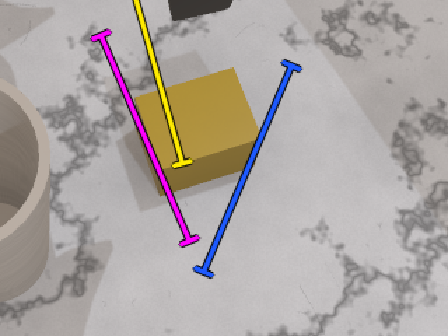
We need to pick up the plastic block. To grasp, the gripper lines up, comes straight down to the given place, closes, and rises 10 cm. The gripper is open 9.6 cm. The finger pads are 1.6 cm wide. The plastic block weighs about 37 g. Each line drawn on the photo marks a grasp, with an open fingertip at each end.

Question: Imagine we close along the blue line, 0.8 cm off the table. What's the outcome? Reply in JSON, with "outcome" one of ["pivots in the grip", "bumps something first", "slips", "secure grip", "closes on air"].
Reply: {"outcome": "slips"}
